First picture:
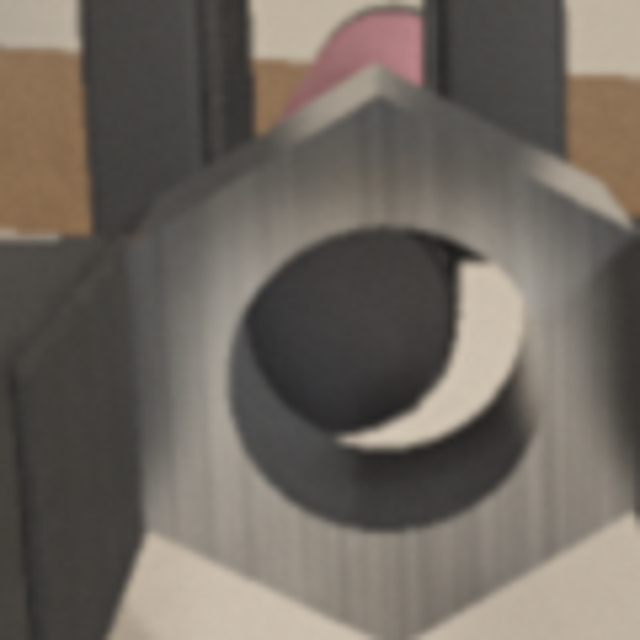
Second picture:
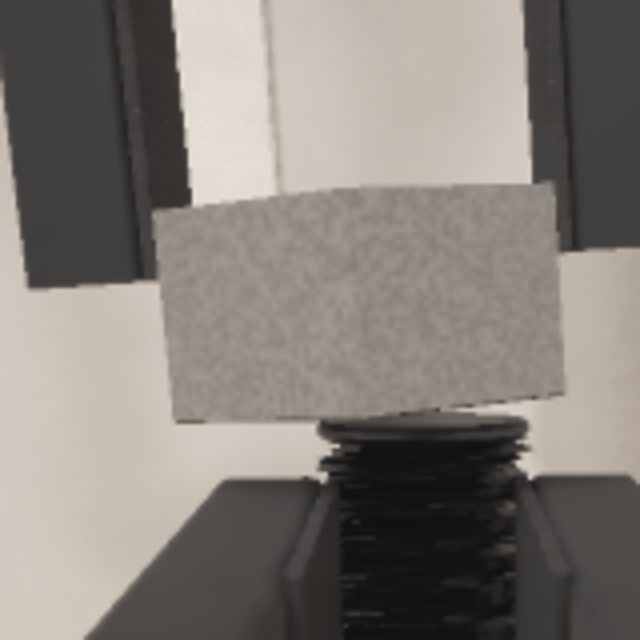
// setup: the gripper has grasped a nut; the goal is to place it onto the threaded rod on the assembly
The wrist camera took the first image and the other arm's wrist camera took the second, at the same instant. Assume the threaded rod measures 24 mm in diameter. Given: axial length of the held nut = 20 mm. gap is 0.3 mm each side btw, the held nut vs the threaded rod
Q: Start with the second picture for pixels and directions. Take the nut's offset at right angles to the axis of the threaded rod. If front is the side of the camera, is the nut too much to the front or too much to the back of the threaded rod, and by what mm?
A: Too much to the front, 1 mm.

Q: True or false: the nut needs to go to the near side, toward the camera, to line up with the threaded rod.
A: False

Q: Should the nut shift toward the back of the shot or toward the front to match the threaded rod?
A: Toward the back

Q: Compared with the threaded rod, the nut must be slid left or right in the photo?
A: Right

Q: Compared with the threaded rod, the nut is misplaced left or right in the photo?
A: Left

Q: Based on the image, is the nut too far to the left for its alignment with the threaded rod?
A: Yes

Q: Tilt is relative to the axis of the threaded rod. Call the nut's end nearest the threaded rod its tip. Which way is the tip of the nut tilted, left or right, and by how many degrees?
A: Right, 3 degrees

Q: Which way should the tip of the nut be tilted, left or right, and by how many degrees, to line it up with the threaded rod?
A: Left, 3 degrees

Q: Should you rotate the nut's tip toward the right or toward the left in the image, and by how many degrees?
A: Toward the left, 3°
